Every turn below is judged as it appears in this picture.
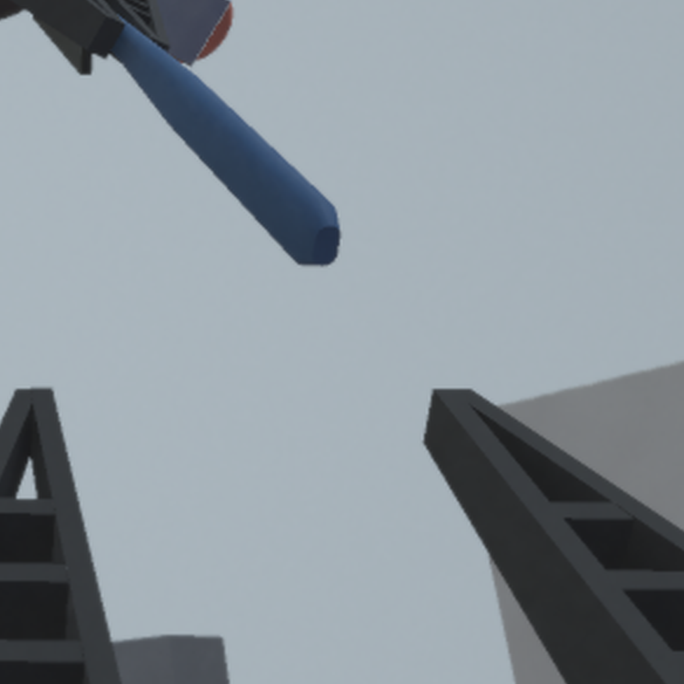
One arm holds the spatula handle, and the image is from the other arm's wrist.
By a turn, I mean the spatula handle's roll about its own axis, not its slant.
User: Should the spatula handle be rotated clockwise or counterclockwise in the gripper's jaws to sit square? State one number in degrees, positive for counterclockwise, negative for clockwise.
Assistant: -29

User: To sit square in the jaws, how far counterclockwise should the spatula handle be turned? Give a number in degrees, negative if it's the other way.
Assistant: -29

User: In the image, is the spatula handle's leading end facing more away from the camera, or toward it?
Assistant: Toward
